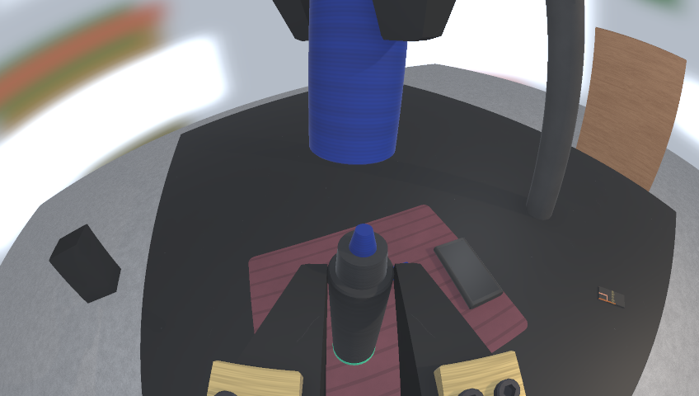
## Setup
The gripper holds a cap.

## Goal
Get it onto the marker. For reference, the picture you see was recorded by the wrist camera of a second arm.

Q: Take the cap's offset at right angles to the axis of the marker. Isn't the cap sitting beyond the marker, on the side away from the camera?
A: Yes
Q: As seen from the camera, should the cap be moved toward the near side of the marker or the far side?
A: near
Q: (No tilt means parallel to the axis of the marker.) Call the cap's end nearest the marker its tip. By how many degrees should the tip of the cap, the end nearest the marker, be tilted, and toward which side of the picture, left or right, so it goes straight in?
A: 2° to the right
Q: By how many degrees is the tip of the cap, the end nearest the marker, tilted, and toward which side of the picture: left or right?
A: 2° to the left
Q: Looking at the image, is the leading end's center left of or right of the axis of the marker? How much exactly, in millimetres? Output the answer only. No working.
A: left, 3.5 mm
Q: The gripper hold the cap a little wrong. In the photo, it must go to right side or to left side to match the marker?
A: Right side
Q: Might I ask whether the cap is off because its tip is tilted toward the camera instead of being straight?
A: Yes
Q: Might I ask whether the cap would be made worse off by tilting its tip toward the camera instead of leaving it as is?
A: Yes
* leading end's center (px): [352, 145]
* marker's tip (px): [364, 229]
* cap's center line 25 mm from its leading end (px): [359, 18]
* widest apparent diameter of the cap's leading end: 86 px
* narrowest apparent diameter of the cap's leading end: 34 px
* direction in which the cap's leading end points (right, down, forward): [-0.04, 0.82, 0.56]
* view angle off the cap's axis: 67°
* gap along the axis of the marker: 20.7 mm
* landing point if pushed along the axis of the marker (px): [350, 222]
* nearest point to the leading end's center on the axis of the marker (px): [369, 151]
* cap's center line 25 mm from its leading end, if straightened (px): [354, 17]
